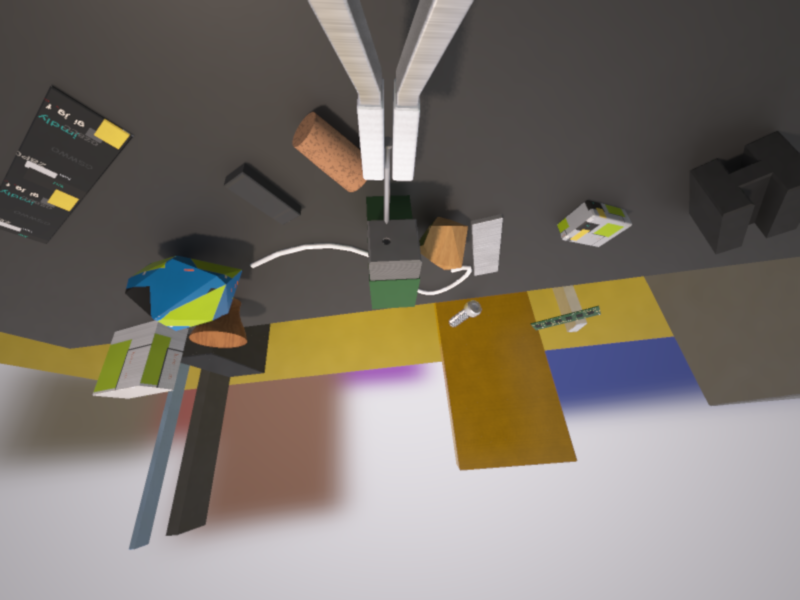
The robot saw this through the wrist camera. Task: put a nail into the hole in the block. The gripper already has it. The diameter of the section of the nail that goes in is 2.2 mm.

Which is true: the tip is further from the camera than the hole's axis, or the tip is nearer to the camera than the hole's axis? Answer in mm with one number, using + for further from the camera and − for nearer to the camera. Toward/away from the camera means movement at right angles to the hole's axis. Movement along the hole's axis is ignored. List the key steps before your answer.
Tip at [386, 223], hole at [386, 241]
Gap along the axis ≈ 14.7 mm
Pushed straight in, it lands at [386, 242]
Its miss has a component of 1.3 px nearer to the camera
Scale that way ≈ 1.54 px/mm
Offset = 1.3 / 1.54 = 0.8 mm
Answer: -0.8
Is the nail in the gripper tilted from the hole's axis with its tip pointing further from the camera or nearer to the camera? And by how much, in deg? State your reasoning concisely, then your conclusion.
Tip at [386, 223]
30 mm back along its center line: [387, 176]
If it were straight, that would be at [386, 172]
The difference has a component of 3.8 px nearer to the camera
At about 1.83 px/mm, that's 3.8 / 1.83 = 2.1 mm
Its rear end leans asin(2.1 / 30) = 4° that way, so its tip points further from the camera
Answer: further, 4 degrees
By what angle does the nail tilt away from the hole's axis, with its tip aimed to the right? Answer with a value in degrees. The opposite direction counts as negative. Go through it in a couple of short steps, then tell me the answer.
Tip at [386, 223]
30 mm back along its center line: [387, 176]
If it were straight, that would be at [386, 172]
The difference has a component of 0.6 px to the right
At about 2.56 px/mm, that's 0.6 / 2.56 = 0.2 mm
Its rear end leans asin(0.2 / 30) = 0° that way
Answer: 0
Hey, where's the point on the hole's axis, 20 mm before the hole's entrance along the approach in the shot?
[386, 215]
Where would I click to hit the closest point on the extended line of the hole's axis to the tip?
[386, 222]
